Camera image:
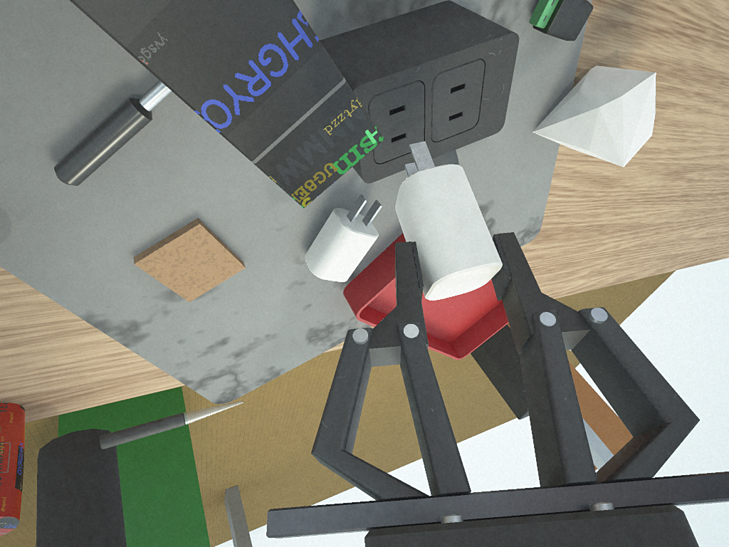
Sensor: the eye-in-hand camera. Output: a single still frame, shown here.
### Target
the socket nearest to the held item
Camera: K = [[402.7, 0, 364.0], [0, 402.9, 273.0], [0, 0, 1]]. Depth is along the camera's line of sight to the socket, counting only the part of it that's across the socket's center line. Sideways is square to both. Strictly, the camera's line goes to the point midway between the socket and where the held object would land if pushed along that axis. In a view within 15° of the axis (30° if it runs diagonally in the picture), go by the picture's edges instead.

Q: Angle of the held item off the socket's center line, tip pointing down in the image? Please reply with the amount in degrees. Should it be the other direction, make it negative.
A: -20
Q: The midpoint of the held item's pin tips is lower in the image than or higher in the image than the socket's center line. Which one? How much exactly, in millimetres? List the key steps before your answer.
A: Tip at (414, 153), socket at (398, 124)
Gap along the axis ≈ 17.5 mm
Pushed straight in, it lands at (393, 132)
Its miss has a component of 9.1 px down in the image
Scale that way ≈ 2.5 px/mm
Offset = 9.1 / 2.5 = 3.6 mm
Final answer: lower, 3.6 mm
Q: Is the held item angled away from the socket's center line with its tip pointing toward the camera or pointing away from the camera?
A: toward
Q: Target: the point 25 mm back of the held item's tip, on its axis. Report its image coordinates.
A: (434, 207)
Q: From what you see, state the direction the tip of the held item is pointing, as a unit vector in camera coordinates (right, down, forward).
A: [-0.26, -0.91, 0.32]
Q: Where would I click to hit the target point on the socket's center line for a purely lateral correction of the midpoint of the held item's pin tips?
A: (419, 145)
